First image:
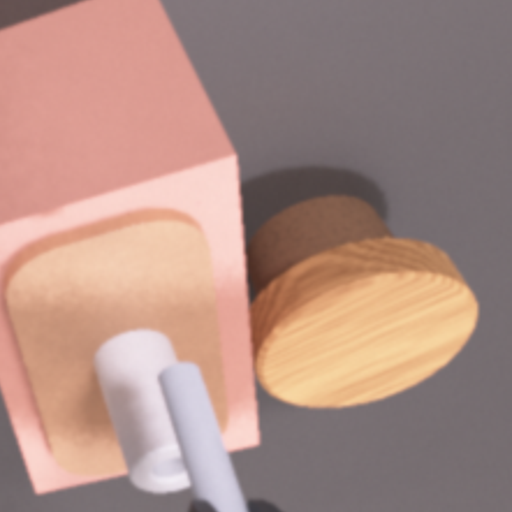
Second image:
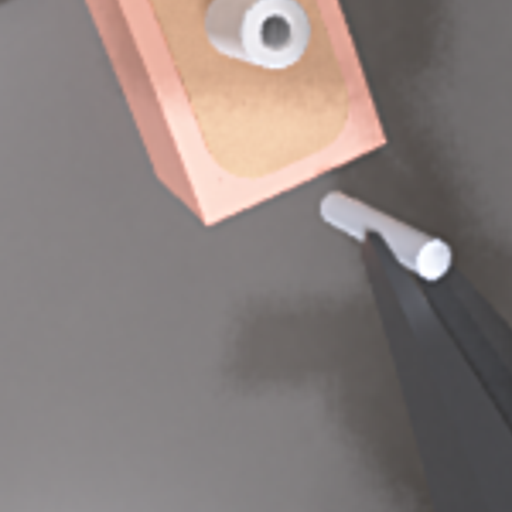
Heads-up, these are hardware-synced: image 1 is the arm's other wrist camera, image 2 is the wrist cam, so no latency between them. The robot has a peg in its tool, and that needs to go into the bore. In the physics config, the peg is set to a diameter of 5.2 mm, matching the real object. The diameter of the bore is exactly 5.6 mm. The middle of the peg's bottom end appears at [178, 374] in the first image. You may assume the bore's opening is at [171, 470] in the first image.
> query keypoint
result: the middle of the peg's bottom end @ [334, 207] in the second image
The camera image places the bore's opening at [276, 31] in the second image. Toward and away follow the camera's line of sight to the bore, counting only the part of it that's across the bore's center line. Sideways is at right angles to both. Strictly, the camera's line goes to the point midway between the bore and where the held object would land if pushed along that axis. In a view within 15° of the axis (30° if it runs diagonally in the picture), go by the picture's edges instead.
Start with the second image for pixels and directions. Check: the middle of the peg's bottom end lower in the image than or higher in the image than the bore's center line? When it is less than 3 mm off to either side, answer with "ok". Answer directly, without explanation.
Lower

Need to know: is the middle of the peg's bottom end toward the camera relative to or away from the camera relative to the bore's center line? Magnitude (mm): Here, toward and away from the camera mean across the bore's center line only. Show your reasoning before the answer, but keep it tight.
The second image: tip at [334, 207], bore at [276, 31]
The first image: tip at [178, 374], bore at [171, 470]
Let g be the gap along the axis, d the offset away from the second image's camera, and s the offset downward in the second image
s ≈ 23.6 mm
In the second image it looks 15.6 mm out along the axis: 0.33 g + 0.92 d - 0.2 s = 15.6
In the first image it looks -12.0 mm out along the axis: 0.84 g - 0.41 d - 0.35 s = -12.0
Solving: g = 5.4 mm, d = 20.2 mm
Answer: 20.2 mm away
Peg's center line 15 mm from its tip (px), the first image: [208, 467]
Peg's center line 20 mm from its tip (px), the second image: [384, 233]
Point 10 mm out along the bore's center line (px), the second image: [296, 34]
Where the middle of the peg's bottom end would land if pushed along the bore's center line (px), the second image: [323, 200]
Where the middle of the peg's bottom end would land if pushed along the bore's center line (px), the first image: [167, 345]
